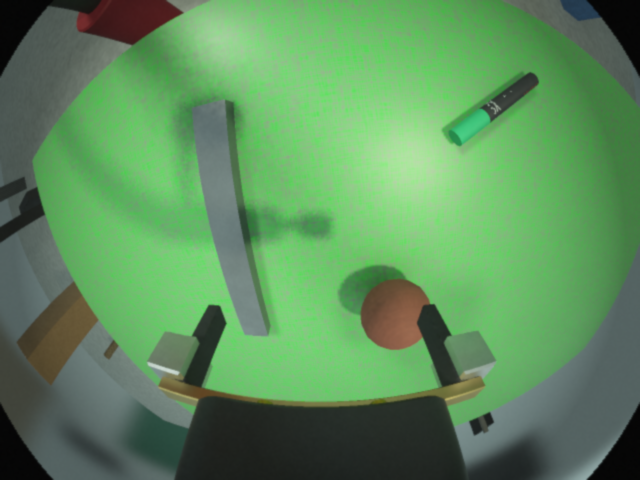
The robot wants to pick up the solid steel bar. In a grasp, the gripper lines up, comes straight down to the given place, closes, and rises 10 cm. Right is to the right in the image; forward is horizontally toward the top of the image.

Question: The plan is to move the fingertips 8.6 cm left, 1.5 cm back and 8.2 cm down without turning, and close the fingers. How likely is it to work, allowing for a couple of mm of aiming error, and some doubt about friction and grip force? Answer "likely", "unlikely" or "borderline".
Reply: unlikely

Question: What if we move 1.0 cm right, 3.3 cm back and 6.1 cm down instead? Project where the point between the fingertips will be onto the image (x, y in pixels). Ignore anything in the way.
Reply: [334, 292]

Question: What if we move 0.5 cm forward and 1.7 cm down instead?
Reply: [321, 288]
